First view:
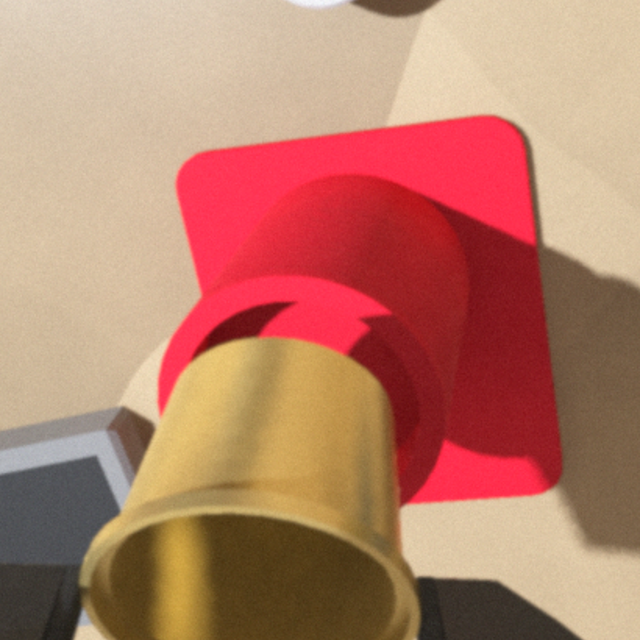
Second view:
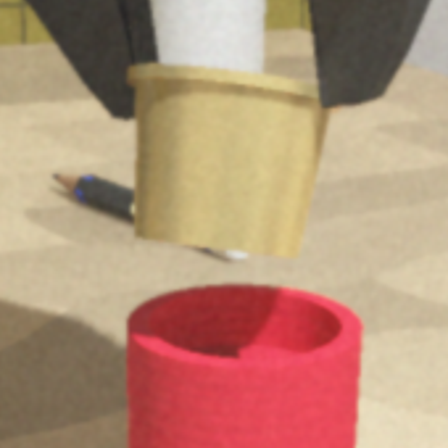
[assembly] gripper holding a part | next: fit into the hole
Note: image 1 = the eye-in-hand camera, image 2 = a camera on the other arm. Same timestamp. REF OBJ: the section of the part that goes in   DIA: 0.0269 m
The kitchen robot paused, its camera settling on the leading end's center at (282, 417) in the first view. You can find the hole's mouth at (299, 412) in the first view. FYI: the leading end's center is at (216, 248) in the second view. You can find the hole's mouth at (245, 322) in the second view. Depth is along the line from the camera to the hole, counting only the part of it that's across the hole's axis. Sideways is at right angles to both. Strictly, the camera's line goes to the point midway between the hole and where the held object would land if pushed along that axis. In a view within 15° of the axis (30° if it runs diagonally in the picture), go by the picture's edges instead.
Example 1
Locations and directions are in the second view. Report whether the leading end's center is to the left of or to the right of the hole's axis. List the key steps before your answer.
Leading end at (216, 248), hole at (245, 322)
Gap along the axis ≈ 15.0 mm
Pushed straight in, it lands at (214, 334)
Its miss has a component of 30.2 px to the left
Scale that way ≈ 5.94 px/mm
Offset = 30.2 / 5.94 = 5.1 mm
=> left
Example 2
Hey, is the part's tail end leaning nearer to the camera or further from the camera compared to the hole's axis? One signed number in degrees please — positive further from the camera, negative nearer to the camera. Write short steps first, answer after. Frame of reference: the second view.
If it were straight, the part would be seen about 72° from end-on
It's seen about 90° from end-on
Its tail end leans 90 - 72 = 18° further from the camera, so its leading end points nearer to the camera
=> 18
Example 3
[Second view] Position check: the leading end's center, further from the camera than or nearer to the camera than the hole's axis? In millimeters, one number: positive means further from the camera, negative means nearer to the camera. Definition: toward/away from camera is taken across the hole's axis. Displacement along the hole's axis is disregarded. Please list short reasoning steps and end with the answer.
The second view: leading end at (216, 248), hole at (245, 322)
The first view: leading end at (282, 417), hole at (299, 412)
Let g be the gap along the axis, d the offset away from the second view's camera, and s the offset to the right in the second view
s ≈ -5.1 mm
In the second view it looks 11.9 mm out along the axis: 0.93 g + 0.36 d = 11.9
In the first view it looks -1.6 mm across the axis (right is positive): 0.8 d - 0.6 s = -1.6
Solving: g = 15.1 mm, d = -5.8 mm
=> -5.8
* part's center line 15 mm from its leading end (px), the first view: (266, 518)
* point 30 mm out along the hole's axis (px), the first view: (243, 541)
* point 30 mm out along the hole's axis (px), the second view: (249, 150)
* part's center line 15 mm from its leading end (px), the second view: (227, 156)
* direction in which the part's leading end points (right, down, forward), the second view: [-0.12, 0.99, 0.05]
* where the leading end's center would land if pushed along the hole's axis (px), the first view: (308, 363)
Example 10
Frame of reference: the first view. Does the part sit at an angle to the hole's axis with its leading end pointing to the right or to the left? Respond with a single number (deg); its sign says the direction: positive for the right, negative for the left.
-11
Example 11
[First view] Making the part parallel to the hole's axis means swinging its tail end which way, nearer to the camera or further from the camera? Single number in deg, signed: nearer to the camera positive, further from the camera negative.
16
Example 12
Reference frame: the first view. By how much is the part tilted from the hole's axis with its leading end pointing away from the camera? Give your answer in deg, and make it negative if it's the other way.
-16
